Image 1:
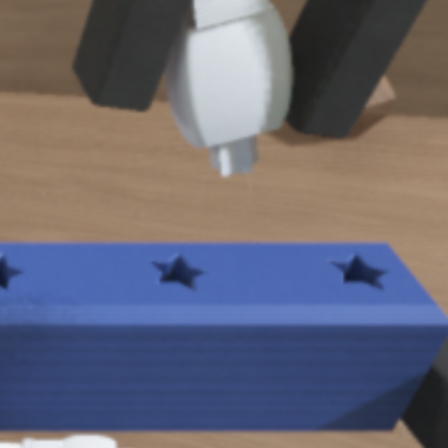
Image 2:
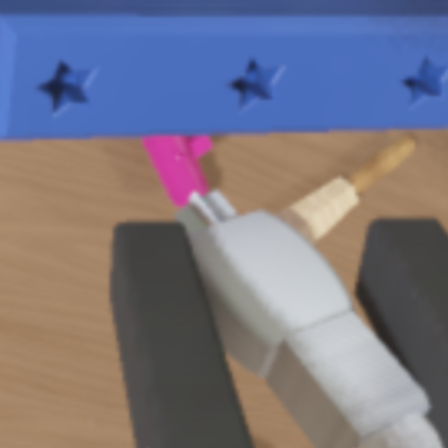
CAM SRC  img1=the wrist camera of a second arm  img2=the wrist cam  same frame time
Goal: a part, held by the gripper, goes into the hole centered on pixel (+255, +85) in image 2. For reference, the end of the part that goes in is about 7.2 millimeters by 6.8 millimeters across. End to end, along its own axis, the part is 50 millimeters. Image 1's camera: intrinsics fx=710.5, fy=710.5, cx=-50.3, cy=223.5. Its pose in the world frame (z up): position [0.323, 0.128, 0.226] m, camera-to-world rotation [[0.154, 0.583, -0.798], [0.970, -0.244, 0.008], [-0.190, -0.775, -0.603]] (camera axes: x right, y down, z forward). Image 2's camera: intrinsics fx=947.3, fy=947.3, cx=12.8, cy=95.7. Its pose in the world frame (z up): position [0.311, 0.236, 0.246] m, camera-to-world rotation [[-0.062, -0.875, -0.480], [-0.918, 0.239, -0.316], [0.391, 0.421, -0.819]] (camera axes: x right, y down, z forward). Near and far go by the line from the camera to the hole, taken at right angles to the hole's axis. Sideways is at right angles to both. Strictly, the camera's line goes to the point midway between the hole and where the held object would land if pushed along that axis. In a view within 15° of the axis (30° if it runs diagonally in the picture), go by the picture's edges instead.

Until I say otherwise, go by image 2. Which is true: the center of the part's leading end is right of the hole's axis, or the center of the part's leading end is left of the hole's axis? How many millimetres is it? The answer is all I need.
Left, 17.1 mm
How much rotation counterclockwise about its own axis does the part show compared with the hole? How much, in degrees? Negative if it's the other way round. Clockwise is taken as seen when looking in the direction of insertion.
4
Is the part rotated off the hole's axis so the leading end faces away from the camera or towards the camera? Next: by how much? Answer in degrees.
Towards, 18°
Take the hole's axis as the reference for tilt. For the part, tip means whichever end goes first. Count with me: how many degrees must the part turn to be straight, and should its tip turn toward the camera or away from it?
18 degrees, away from the camera.
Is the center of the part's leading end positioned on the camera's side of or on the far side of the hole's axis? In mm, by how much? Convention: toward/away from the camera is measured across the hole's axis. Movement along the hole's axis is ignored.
Far side, 2.5 mm
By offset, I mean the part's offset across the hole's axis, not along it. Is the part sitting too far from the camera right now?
Yes
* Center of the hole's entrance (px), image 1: (177, 270)
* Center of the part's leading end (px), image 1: (235, 167)
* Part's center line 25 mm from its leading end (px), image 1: (220, 12)
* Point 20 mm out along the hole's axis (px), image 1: (205, 159)
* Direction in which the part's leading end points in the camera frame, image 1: [0.25, 0.88, 0.40]
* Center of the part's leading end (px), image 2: (195, 207)
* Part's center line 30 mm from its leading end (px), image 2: (338, 383)
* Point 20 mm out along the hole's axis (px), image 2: (324, 156)
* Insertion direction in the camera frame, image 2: [-0.21, -0.46, 0.86]
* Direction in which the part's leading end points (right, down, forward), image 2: [-0.42, -0.60, 0.68]
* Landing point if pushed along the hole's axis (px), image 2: (169, 167)
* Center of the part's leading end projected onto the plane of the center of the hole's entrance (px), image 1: (221, 219)
